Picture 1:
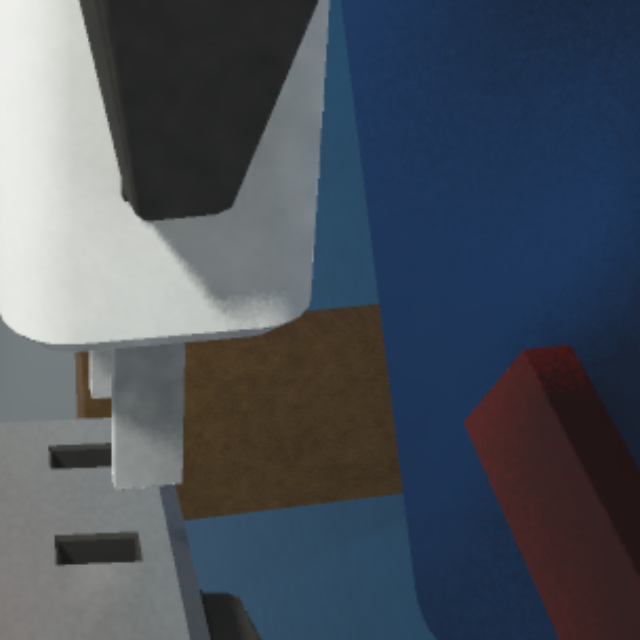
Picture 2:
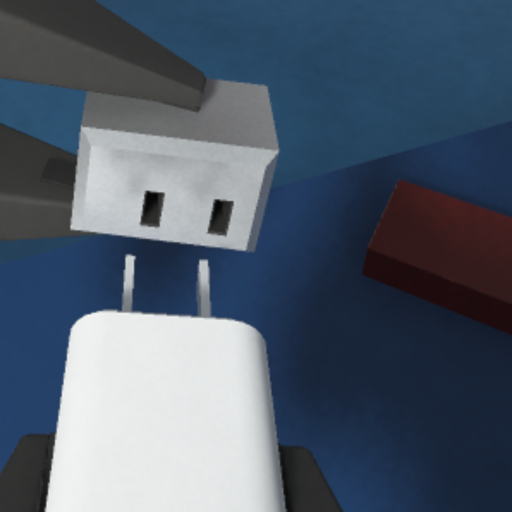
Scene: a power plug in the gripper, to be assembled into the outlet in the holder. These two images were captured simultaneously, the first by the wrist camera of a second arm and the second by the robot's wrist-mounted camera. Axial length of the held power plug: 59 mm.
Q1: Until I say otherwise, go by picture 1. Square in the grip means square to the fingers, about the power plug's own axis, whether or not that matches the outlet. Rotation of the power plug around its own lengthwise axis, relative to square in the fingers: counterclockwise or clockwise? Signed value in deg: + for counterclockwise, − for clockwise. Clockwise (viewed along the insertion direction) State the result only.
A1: -3
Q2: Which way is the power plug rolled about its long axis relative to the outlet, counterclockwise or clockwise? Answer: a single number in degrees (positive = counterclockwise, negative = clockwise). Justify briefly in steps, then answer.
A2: Across its tip, its midline runs from (101, 439) to (164, 433)
Matched to the outlet, that would run from (101, 437) to (164, 434)
So it's rolled about 4° counterclockwise
=> 4
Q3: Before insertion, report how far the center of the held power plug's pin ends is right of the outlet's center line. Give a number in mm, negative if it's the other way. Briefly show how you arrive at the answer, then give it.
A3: Tip at (133, 436), outlet at (92, 499)
Gap along the axis ≈ 10.5 mm
Pushed straight in, it lands at (132, 521)
Its miss has a component of 40.5 px right
Scale that way ≈ 9.67 px/mm
Offset = 40.5 / 9.67 = 4.2 mm
=> 4.2
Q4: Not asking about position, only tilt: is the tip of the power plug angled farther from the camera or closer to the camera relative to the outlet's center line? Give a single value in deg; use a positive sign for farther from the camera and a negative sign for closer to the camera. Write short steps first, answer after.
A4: Tip at (133, 436)
20 mm back along its center line: (133, 258)
If it were straight, that would be at (133, 258)
The difference has a component of 0.0 px closer to the camera
At about 5.67 px/mm, that's 0.0 / 5.67 = 0.0 mm
Its tail end leans asin(0.0 / 20) = 0° that way
=> 0
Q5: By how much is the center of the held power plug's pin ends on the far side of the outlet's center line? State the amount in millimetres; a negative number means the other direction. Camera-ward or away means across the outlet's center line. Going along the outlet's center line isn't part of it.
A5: -2.8
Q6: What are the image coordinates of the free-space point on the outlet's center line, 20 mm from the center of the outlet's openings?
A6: (90, 336)
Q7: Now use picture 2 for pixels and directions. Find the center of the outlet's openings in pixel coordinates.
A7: (186, 213)
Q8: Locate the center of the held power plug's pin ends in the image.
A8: (165, 269)
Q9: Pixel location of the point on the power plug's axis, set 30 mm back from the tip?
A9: (164, 429)
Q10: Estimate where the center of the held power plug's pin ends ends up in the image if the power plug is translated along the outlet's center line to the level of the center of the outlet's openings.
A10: (166, 227)
